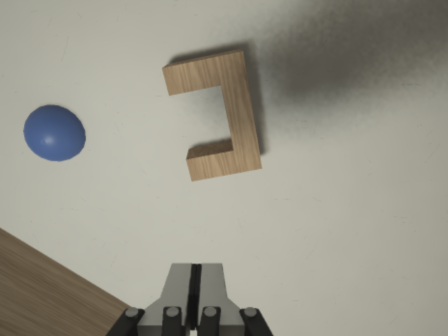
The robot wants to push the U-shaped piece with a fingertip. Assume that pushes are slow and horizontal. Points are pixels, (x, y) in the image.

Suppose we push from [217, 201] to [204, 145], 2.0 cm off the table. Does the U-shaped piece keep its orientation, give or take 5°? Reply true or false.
false

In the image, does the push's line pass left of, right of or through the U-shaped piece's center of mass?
Left of it

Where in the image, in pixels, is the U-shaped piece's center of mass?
[222, 116]
